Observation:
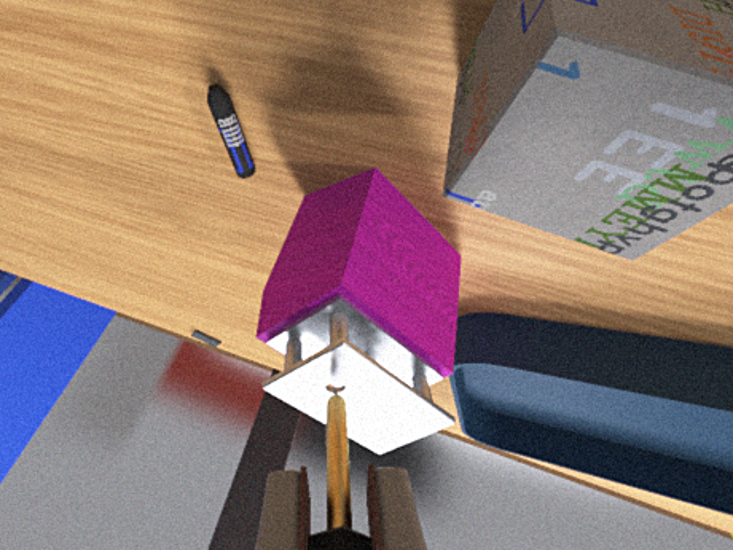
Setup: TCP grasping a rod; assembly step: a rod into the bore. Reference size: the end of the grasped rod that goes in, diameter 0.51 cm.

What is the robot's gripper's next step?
It's lined up and straight, so push it straight in.
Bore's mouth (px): (335, 387)
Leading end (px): (336, 395)
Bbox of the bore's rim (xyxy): [324, 381, 346, 393]
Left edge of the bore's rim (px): (324, 387)
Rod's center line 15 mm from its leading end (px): (337, 466)
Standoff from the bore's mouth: 2 mm
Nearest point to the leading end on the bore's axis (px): (335, 395)
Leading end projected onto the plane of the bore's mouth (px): (335, 387)
